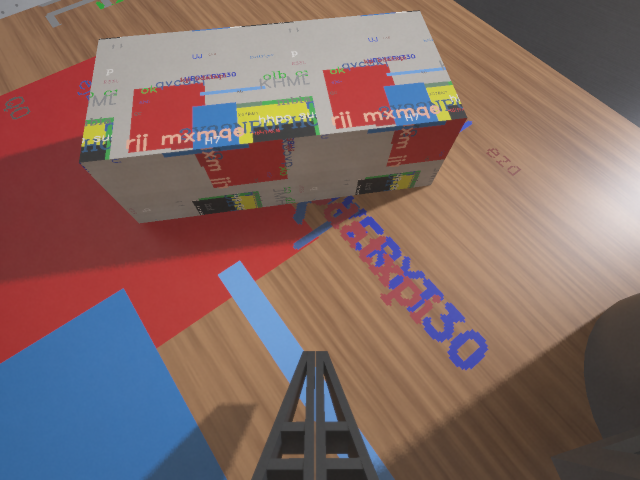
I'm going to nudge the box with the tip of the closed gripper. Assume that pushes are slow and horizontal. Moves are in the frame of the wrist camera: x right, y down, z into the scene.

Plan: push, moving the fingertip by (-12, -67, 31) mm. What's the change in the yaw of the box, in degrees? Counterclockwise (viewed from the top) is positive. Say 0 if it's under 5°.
0

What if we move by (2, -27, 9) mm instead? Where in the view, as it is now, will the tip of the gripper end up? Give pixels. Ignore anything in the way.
(322, 254)
